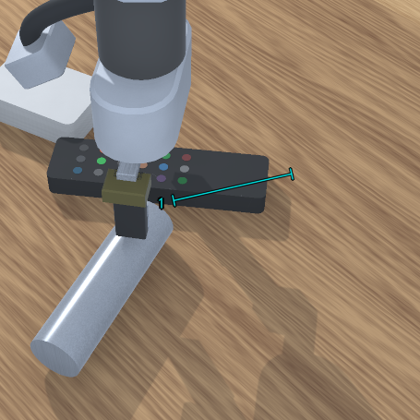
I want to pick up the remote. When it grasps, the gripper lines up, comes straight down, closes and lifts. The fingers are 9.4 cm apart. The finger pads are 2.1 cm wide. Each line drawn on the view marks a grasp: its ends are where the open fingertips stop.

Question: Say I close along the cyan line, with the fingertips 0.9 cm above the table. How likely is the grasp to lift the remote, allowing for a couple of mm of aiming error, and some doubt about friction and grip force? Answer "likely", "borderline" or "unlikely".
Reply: unlikely
